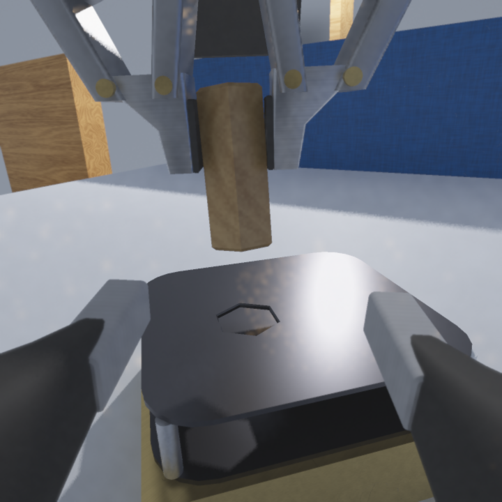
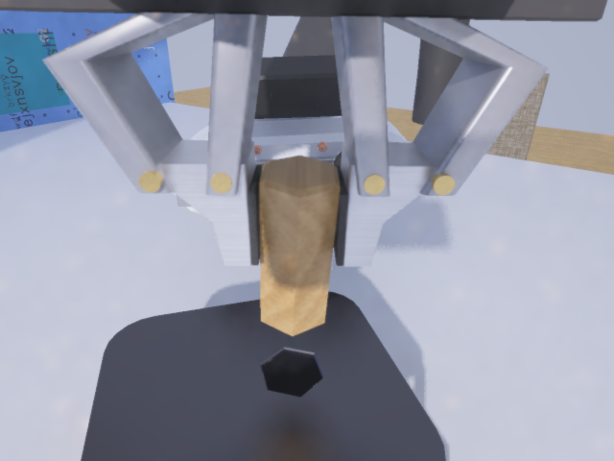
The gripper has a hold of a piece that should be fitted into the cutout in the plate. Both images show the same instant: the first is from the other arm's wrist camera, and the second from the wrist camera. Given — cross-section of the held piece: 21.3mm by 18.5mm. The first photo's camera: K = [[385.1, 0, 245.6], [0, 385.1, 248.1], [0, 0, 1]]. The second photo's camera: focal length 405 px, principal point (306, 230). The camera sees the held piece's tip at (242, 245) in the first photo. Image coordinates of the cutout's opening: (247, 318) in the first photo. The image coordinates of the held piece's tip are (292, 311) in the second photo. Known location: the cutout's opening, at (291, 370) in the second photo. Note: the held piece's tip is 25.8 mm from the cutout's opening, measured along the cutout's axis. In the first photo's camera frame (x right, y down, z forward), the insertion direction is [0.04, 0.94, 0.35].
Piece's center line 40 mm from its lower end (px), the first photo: (231, 113)
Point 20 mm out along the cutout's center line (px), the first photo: (244, 263)
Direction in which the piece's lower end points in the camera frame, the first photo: [0.08, 0.97, 0.23]
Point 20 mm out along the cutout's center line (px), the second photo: (291, 323)
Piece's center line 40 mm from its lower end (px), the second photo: (298, 196)
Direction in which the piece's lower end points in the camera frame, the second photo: [-0.06, 0.82, 0.56]
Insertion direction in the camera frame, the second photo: [-0.02, 0.89, 0.46]
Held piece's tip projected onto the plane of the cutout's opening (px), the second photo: (292, 373)
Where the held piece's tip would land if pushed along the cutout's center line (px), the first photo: (246, 316)
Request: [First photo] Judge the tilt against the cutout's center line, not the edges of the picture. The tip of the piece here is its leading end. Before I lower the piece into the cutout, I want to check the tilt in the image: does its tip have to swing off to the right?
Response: No
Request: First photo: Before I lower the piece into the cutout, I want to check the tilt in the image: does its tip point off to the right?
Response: Yes
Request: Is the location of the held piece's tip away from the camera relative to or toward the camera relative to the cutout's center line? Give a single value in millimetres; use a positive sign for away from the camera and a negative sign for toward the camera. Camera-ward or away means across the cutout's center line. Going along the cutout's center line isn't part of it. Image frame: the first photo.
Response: 1.3
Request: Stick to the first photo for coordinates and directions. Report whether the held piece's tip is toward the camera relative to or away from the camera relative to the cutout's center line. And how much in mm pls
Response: Away, 1.3 mm
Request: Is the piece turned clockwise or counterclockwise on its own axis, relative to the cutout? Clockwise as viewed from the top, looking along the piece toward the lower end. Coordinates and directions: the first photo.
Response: Clockwise
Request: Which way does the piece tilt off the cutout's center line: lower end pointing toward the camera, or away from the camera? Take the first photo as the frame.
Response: Toward
